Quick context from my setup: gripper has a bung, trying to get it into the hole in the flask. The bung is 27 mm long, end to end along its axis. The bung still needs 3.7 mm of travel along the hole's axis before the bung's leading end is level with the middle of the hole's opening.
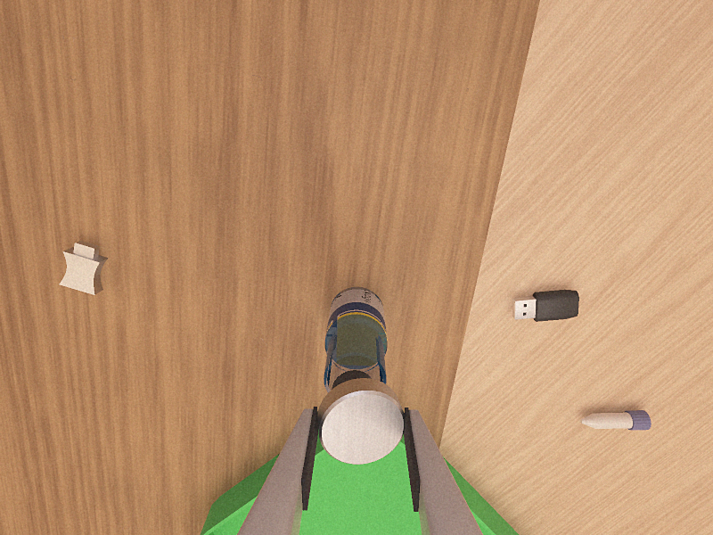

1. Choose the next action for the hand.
Swing the bung's back end 9° to the left, pivoting on its leading end. Move the bung 1 mm to the right and 2 mm nearer to the camera. Then slide it straight in.
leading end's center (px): (352, 388)
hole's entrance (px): (355, 380)
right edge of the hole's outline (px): (382, 380)
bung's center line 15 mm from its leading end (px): (358, 410)
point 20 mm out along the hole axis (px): (354, 408)
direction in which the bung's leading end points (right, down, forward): [-0.15, -0.31, 0.94]
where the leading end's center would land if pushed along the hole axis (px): (353, 383)
